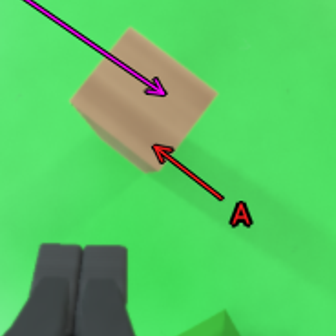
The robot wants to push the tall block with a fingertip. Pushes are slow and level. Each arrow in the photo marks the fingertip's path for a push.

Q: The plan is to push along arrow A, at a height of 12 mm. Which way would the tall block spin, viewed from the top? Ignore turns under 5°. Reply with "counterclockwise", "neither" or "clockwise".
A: neither
